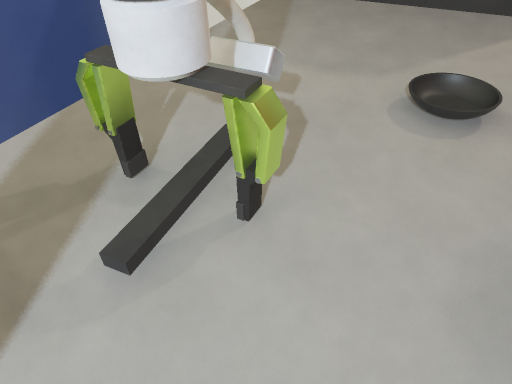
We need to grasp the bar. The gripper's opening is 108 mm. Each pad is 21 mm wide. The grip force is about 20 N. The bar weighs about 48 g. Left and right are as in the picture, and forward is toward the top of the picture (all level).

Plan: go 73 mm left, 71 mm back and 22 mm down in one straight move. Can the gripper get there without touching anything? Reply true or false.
false
